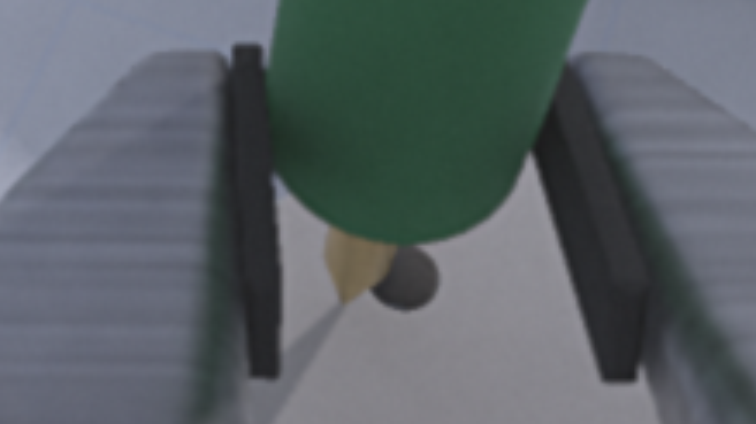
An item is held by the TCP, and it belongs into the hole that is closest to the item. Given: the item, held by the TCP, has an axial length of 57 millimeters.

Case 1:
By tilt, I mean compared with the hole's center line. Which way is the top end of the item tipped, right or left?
It's tipped right.
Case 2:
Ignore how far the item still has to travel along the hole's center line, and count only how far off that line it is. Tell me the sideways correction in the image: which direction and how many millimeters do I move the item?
Right, 2.7 mm
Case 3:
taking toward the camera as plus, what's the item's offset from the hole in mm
+2.2 mm
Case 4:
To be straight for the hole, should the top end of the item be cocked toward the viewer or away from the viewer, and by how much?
Toward the viewer, 3°
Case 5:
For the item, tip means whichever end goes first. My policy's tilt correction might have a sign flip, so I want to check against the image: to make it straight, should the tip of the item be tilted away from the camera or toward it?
The tip should be tilted away from the camera.
